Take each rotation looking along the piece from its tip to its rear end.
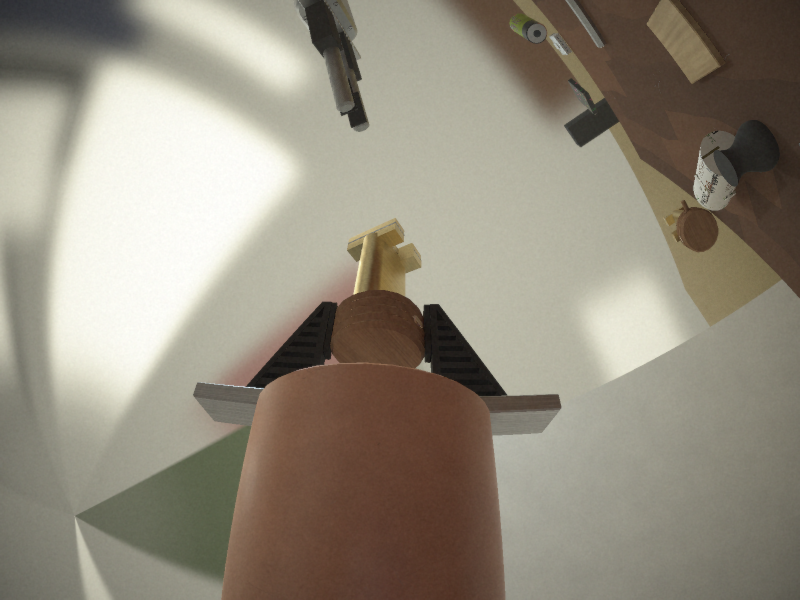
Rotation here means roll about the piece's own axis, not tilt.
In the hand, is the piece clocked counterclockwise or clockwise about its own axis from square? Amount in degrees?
clockwise, 30 degrees
